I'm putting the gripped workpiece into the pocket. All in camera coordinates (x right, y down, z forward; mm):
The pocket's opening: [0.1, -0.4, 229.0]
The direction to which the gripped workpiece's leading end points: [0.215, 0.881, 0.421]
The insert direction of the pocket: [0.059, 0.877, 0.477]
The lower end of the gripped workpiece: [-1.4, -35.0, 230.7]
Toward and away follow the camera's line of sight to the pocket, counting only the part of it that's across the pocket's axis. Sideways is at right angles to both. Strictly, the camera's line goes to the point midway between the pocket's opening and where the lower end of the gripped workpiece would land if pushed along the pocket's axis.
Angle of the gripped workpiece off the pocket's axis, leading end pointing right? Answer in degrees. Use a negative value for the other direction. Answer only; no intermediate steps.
+9
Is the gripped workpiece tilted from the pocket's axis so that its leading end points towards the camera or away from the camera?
Towards
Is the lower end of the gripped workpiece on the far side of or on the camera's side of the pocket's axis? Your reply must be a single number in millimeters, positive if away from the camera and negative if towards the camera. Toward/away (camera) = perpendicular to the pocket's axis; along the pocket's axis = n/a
+18.1
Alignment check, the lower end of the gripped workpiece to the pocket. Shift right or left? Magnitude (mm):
Left, 0.8 mm
